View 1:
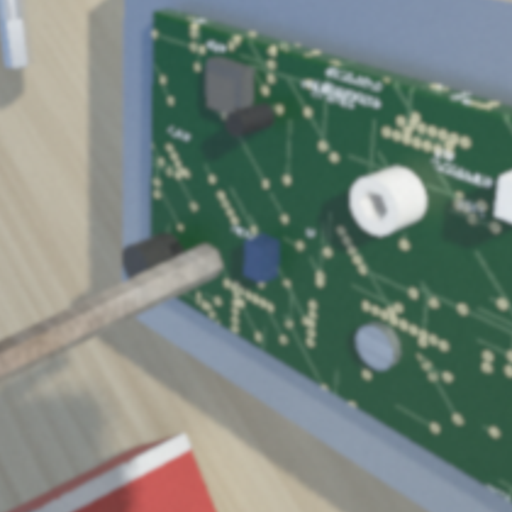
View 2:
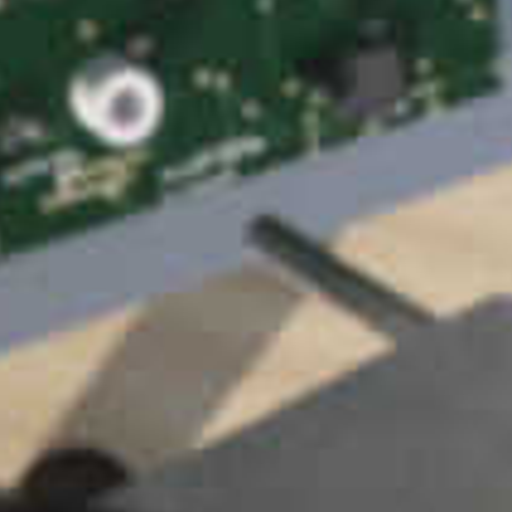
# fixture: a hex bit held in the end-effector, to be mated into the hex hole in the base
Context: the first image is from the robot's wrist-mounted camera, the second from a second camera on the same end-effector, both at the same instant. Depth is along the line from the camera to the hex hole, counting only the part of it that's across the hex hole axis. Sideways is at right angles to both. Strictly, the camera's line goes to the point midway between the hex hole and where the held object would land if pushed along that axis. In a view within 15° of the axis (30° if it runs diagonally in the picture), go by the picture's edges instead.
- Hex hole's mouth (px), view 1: x=374, y=206
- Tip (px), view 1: x=212, y=259
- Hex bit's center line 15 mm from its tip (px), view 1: x=98, y=314
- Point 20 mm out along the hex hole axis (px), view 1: x=256, y=253
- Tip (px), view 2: x=261, y=233
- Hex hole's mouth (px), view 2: x=126, y=108
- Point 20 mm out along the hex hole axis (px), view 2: x=221, y=186
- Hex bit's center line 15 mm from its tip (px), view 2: x=359, y=296
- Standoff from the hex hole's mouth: 26.7 mm
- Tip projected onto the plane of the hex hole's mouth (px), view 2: x=128, y=123
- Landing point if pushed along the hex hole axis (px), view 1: x=375, y=194
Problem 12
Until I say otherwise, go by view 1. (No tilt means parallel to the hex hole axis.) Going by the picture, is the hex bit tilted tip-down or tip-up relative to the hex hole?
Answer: tip-up
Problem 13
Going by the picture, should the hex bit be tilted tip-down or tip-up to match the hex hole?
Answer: tip-down
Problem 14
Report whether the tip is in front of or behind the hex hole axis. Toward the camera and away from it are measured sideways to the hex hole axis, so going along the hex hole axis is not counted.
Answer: In front
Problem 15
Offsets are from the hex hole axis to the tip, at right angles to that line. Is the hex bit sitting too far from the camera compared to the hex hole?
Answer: No
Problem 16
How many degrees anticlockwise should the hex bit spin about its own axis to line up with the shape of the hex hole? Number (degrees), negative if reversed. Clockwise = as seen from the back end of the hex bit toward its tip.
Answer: 0
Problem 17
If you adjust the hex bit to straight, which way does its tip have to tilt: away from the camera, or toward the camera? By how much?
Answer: Away from the camera, 3 degrees
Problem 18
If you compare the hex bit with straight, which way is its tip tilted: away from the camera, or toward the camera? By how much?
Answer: Toward the camera, 3 degrees
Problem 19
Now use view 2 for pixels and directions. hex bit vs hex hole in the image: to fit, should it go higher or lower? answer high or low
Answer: high
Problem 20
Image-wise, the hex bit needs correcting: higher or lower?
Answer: Higher
